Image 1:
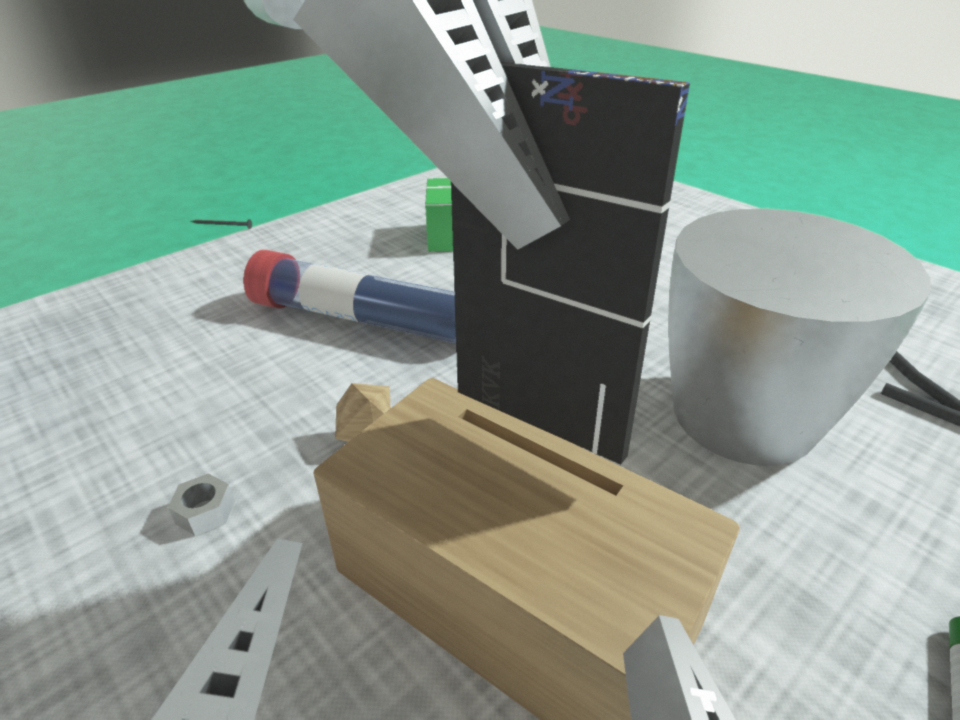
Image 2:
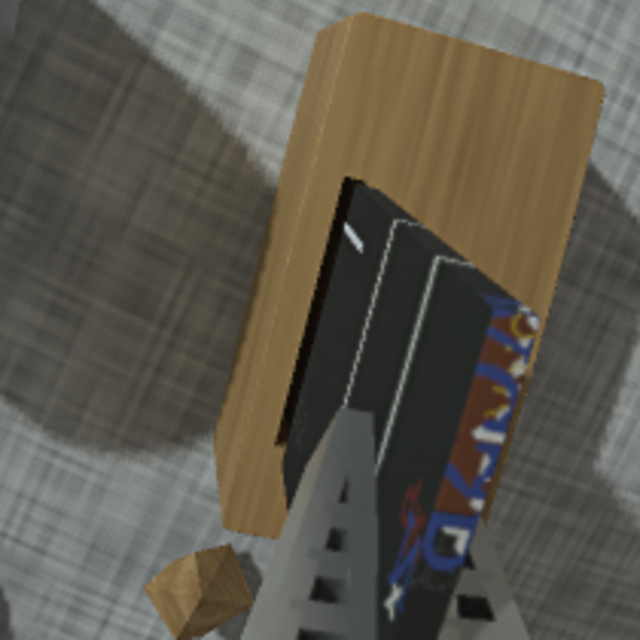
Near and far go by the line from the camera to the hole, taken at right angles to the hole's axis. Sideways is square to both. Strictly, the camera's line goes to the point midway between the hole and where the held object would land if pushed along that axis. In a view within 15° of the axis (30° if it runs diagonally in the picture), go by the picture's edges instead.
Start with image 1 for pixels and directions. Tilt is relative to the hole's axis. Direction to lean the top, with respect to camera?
Toward the camera.

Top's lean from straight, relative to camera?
3° away from the camera.

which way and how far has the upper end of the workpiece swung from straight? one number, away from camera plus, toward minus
+3°
